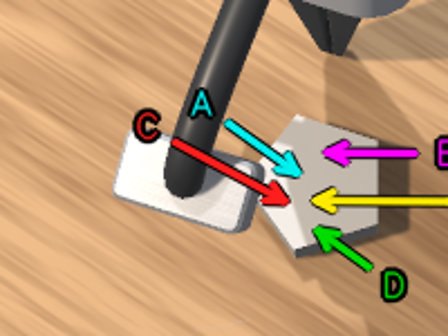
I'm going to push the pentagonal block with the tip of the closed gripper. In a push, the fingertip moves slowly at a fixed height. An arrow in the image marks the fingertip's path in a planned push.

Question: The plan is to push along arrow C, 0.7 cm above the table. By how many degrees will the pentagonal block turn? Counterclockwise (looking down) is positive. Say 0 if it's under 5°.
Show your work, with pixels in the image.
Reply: The push goes from [175, 142] to [284, 201].
In the image, it goes mostly right.
The center of mass is at [318, 187].
The push's line passes below the center of mass.
Pushing right, below the center of mass, turns it counterclockwise.
Answer: 23
